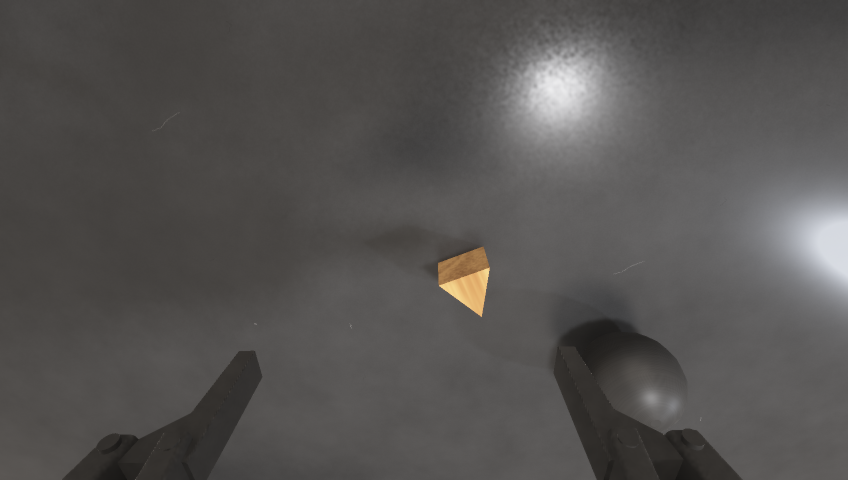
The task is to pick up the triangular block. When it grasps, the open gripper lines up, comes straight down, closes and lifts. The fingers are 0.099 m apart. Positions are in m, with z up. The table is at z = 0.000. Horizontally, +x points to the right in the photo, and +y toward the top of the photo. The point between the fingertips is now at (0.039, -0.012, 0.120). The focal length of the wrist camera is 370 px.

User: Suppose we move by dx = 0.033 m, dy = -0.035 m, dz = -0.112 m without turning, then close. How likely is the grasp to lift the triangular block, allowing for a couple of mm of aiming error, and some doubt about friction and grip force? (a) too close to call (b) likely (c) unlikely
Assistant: a

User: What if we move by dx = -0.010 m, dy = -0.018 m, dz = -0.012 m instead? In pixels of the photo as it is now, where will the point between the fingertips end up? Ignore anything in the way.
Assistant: (382, 373)

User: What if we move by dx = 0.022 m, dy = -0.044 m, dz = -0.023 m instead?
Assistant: (461, 401)
